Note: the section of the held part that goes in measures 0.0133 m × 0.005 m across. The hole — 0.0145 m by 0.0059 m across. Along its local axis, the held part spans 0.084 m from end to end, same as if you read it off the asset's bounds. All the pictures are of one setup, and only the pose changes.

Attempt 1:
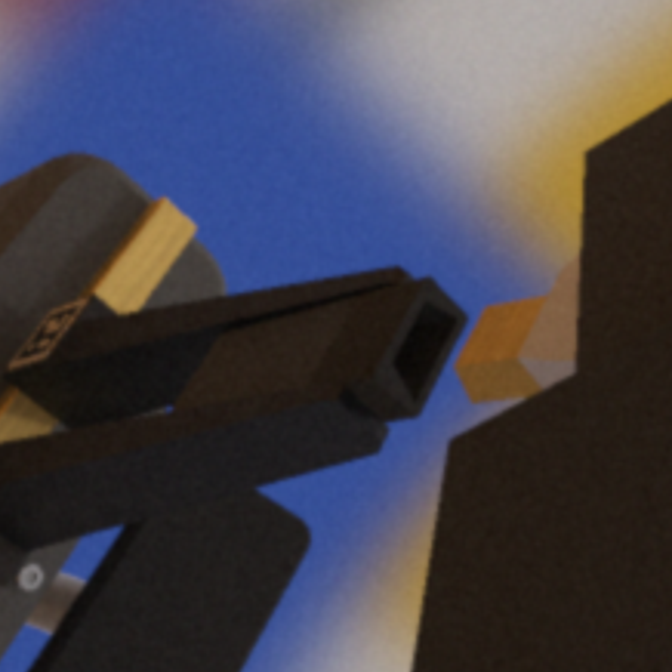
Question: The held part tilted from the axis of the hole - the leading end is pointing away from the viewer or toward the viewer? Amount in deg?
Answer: 2 deg toward

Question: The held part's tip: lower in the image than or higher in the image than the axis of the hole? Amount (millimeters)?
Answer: 2.0 mm lower

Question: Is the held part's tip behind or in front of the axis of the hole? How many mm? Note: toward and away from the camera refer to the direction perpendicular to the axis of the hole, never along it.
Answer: 1.6 mm in front

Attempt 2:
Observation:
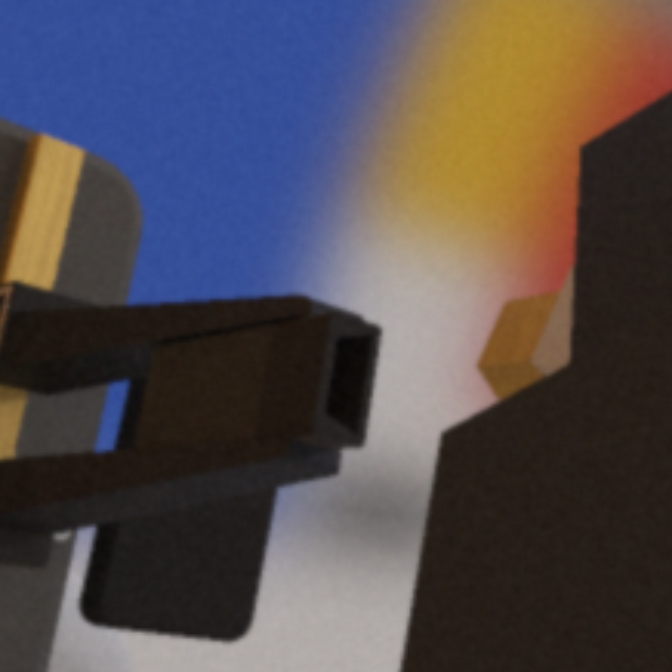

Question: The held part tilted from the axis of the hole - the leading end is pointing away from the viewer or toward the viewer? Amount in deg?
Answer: 2 deg away

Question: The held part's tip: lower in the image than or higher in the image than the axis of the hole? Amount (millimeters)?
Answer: 1.7 mm higher

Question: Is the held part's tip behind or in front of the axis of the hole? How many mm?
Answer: 4.2 mm behind

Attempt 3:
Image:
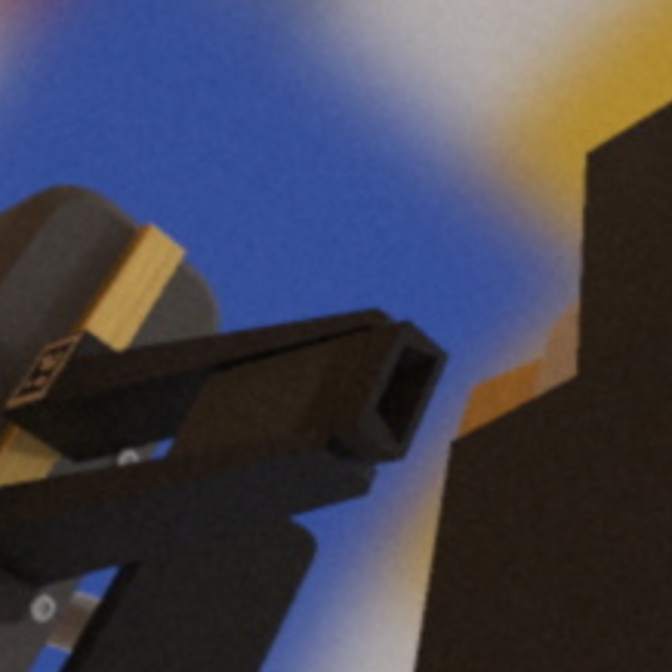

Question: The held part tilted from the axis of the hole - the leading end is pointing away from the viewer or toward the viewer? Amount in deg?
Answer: 11 deg toward

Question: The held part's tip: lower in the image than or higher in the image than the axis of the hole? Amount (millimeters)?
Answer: 6.8 mm lower

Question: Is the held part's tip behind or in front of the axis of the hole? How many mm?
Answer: 8.0 mm in front

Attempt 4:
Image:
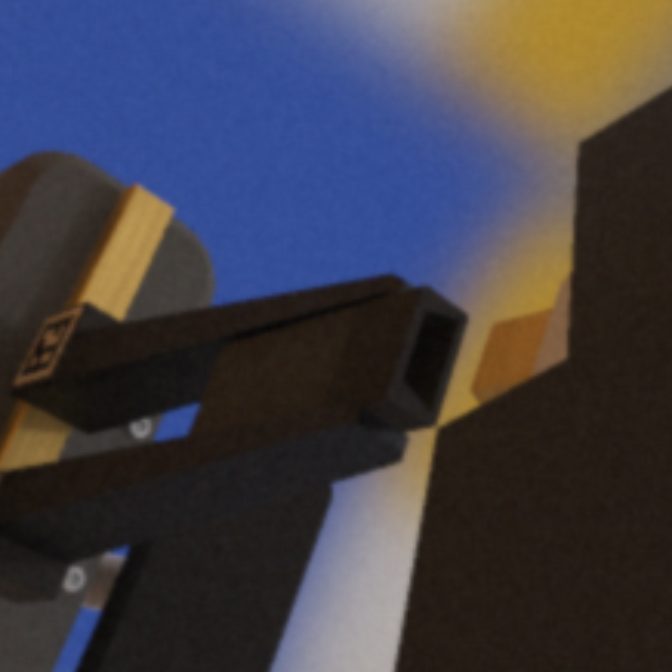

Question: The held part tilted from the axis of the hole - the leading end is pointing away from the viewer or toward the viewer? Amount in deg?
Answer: 0 deg

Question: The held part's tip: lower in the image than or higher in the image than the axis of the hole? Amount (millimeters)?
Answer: 3.4 mm lower

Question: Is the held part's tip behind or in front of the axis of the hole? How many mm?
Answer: 2.4 mm in front

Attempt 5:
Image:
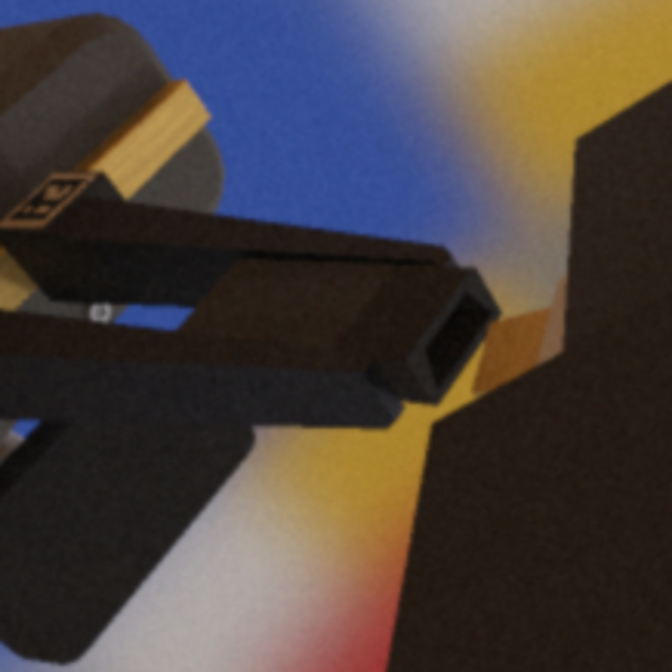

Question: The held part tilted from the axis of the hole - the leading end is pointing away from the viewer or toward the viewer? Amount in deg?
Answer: 6 deg away

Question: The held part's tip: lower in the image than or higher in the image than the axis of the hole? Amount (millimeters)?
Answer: 3.6 mm lower

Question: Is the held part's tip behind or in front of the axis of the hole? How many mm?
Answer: 2.6 mm in front

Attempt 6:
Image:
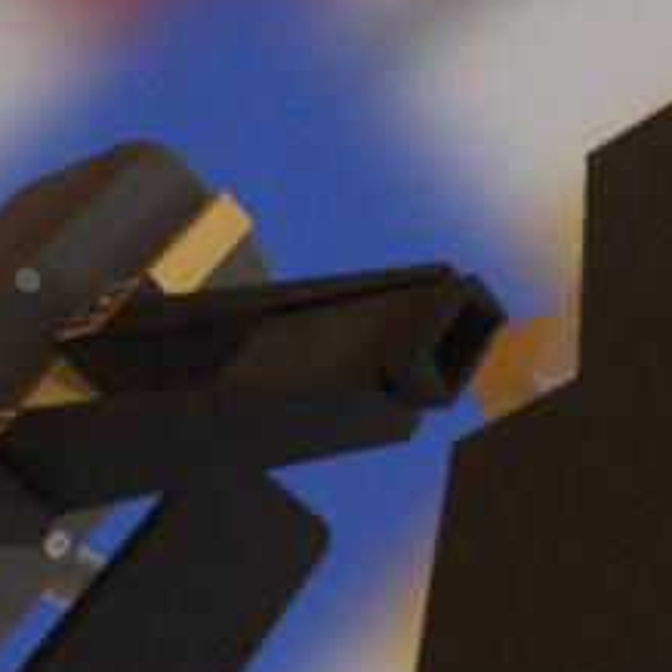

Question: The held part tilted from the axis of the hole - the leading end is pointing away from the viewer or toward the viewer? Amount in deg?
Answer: 0 deg

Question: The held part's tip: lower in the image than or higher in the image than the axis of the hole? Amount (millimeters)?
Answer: 4.5 mm lower

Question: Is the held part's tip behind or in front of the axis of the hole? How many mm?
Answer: 5.4 mm in front

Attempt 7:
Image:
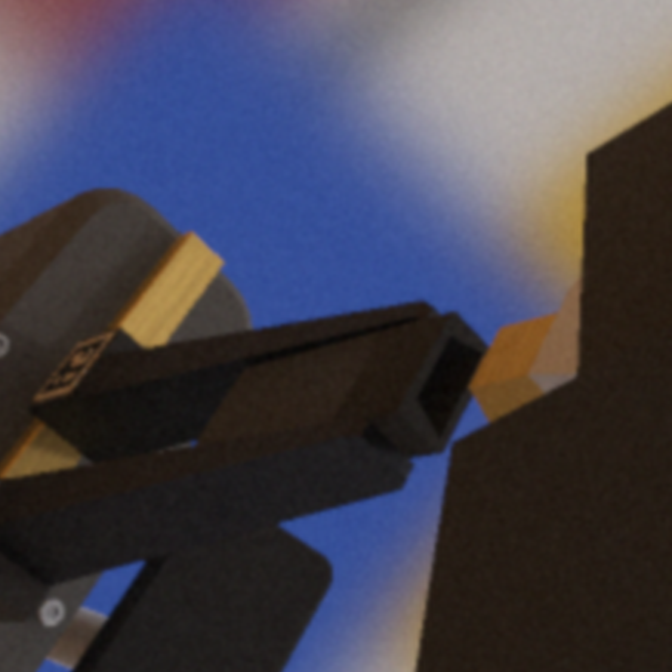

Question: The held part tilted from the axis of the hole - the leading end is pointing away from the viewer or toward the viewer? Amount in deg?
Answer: 0 deg

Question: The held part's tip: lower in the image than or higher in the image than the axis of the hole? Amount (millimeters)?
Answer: 0.0 mm

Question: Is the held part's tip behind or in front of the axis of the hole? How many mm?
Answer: 0.0 mm
